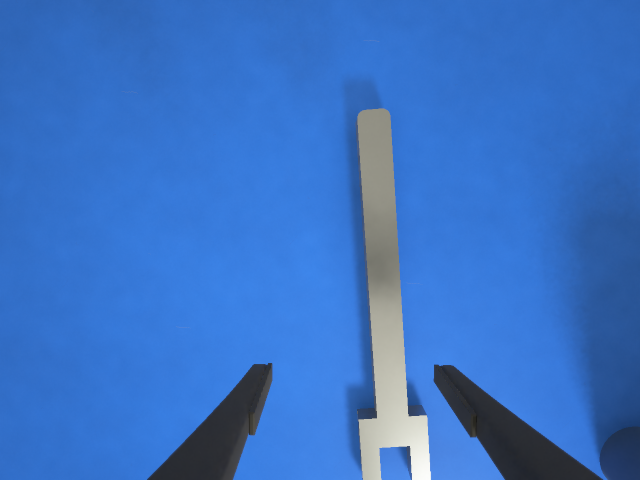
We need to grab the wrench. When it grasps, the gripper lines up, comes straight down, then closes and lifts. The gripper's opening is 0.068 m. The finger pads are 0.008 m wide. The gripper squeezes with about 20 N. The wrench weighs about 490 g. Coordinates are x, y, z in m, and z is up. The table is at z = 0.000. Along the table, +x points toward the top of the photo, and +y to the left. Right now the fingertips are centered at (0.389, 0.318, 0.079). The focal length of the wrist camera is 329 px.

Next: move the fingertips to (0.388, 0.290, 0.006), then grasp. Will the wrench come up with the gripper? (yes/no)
yes

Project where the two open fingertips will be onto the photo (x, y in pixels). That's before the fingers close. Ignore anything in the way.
(332, 319) and (438, 320)

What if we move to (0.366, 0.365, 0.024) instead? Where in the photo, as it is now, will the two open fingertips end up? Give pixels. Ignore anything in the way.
(207, 364) and (321, 365)

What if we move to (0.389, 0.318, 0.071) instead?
(275, 363) and (427, 364)

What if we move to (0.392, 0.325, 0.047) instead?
(267, 336) and (398, 337)

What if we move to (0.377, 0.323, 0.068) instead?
(264, 384) and (412, 386)

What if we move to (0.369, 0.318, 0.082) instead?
(271, 420) and (434, 422)

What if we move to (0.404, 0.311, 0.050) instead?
(294, 316) and (429, 317)

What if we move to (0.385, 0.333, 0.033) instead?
(258, 339) and (379, 340)

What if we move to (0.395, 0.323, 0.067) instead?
(264, 345) and (413, 346)
